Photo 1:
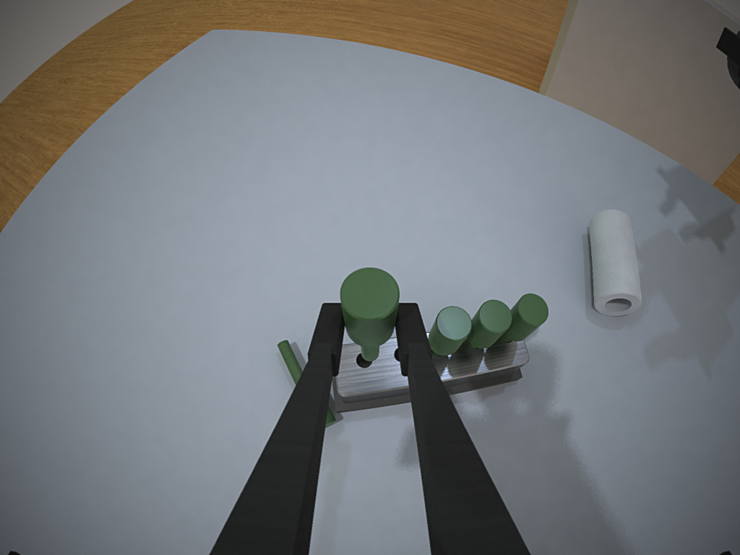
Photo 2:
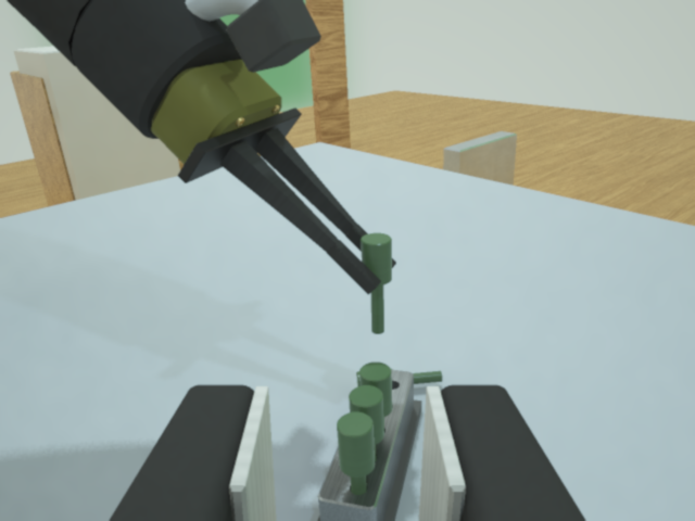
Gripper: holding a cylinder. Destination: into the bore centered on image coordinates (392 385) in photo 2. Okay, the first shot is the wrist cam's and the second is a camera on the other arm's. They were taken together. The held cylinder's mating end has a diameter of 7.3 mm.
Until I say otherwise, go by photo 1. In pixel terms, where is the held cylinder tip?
(370, 352)
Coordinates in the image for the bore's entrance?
(364, 360)
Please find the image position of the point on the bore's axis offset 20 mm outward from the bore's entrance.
(363, 349)
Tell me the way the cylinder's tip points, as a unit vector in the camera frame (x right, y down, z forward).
[0.00, 0.48, 0.88]
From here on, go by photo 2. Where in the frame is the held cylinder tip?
(378, 330)
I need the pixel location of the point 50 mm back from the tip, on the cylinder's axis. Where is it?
(376, 248)
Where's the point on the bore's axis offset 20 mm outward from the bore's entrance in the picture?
(392, 356)
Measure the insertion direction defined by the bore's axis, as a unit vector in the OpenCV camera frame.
[0.05, 0.91, 0.42]
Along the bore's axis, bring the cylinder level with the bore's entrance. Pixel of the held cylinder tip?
(379, 385)
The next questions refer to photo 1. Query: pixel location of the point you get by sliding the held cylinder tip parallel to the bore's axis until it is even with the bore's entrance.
(370, 373)
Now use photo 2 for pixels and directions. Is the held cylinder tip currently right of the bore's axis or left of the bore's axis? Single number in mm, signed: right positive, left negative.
-7
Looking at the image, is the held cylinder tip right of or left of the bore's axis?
left
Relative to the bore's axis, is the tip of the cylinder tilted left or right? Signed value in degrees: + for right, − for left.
-1
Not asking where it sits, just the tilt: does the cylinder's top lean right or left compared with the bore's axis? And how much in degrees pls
right, 1°
